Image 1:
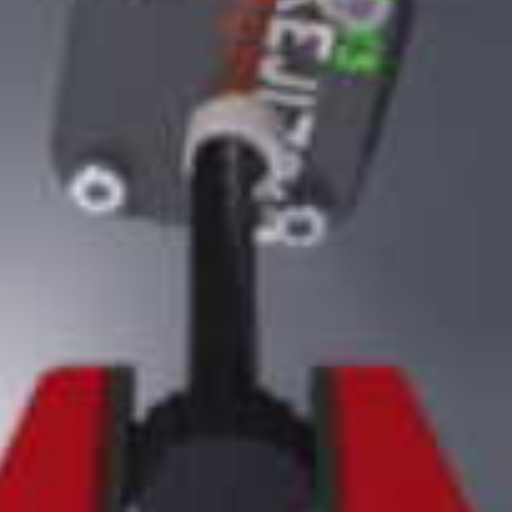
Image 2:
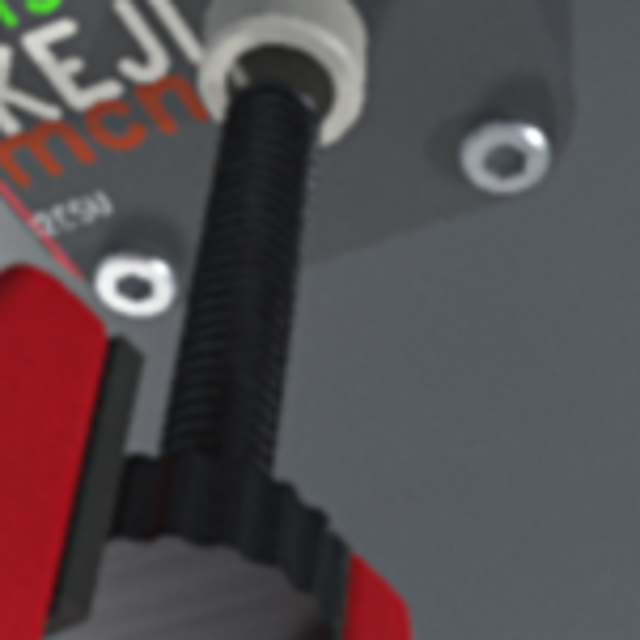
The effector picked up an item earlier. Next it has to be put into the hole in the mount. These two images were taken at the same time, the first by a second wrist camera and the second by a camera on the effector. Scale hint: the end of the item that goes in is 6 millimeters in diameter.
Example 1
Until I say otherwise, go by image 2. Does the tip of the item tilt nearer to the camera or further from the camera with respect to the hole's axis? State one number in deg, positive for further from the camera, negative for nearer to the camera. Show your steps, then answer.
If it were straight, the item would be seen about 40° from end-on
It's seen about 37° from end-on
Its rear end leans 40 - 37 = 3° nearer to the camera, so its tip points further from the camera
Final answer: 3
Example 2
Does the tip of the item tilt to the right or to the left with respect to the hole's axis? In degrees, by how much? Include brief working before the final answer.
Tip at (273, 119)
30 mm back along its center line: (208, 496)
If it were straight, that would be at (233, 520)
The difference has a component of 26.7 px to the left
At about 20.35 px/mm, that's 26.7 / 20.35 = 1.3 mm
Its rear end leans asin(1.3 / 30) = 2° that way, so its tip points to the right
Final answer: 2° right
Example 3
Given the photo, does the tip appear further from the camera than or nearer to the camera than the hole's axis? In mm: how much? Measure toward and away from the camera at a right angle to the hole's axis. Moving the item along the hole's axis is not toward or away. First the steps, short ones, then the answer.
Image 2: tip at (273, 119), hole at (280, 90)
Image 1: tip at (222, 155), hole at (235, 165)
Let g be the gap along the axis, d the offset away from image 2's camera, and s the offset to the right in image 2
s ≈ -0.2 mm
In image 2 it looks 1.7 mm out along the axis: 0.63 g + 0.77 d = 1.7
In image 1 it looks -0.8 mm out along the axis: 0.67 g - 0.49 d + 0.57 s = -0.8
Solving: g = 0.4 mm, d = 1.9 mm
Final answer: 1.9 mm further
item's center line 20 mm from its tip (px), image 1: (222, 313)
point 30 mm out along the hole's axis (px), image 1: (212, 414)
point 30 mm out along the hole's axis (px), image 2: (240, 492)
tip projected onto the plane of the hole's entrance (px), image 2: (274, 115)
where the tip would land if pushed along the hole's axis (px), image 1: (222, 153)
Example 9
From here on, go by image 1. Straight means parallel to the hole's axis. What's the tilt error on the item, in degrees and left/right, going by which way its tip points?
4° left
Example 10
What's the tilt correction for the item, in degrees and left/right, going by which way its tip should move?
4° right
